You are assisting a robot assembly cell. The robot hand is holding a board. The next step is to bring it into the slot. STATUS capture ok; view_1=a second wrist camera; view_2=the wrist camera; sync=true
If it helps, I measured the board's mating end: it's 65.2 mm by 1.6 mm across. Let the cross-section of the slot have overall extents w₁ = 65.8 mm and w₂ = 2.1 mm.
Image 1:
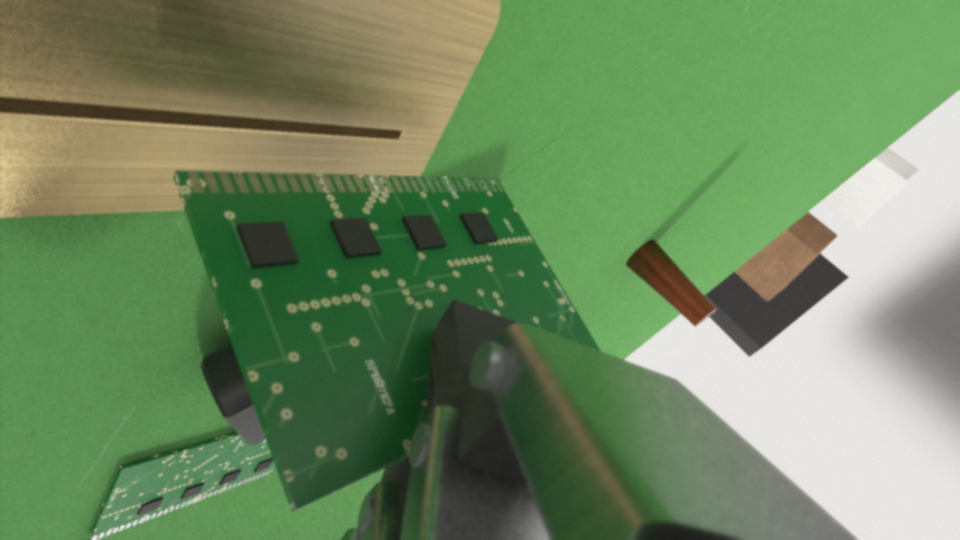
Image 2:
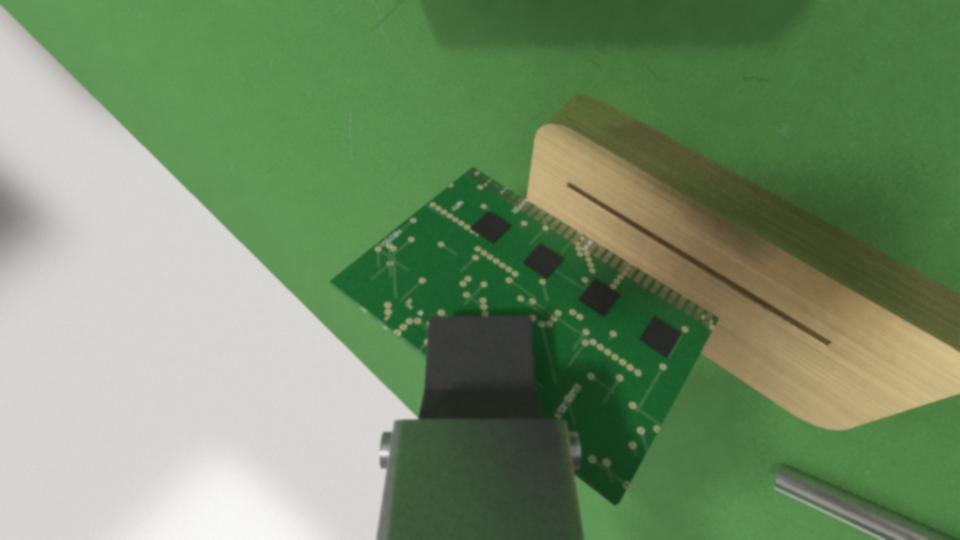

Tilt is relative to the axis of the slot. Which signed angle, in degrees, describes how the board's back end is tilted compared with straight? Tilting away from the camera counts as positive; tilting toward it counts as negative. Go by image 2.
-11.4°
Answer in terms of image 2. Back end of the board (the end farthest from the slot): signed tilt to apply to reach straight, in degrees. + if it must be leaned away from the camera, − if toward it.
11.4°
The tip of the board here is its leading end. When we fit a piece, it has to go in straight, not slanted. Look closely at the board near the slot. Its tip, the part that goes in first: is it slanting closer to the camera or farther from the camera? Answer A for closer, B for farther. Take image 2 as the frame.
B
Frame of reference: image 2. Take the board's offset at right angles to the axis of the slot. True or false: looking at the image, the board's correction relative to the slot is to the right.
True
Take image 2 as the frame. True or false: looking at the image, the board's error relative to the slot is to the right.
False
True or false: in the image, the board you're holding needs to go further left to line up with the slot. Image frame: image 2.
False
